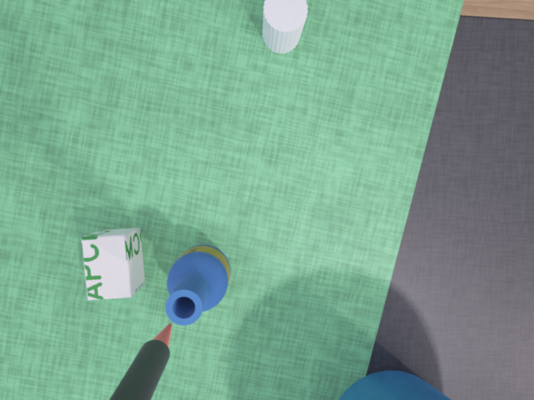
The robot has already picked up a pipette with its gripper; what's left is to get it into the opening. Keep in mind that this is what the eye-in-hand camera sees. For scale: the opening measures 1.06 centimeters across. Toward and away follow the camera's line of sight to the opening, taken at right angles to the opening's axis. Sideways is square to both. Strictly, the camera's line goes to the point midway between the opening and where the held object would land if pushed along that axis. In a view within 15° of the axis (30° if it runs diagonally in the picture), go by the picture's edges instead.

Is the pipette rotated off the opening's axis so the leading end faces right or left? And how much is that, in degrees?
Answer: Left, 1.0°
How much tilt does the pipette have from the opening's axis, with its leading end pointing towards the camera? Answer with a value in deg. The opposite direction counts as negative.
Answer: 1.8
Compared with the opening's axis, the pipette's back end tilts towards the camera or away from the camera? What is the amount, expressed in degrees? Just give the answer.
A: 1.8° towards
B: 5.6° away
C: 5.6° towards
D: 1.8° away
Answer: D
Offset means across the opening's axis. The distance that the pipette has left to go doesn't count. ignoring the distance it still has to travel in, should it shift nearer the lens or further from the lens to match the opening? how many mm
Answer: nearer the lens, 4 mm
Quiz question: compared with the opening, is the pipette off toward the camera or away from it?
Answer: Away from it
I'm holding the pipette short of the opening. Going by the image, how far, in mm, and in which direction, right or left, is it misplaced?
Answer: 2 mm, left
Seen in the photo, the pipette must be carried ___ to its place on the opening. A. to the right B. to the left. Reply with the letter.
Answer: A
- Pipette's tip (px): [170, 325]
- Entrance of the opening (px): [183, 307]
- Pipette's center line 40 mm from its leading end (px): [137, 386]
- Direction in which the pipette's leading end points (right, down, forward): [-0.04, -0.12, 0.99]
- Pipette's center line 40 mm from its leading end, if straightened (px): [137, 382]
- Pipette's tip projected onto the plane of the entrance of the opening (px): [176, 313]
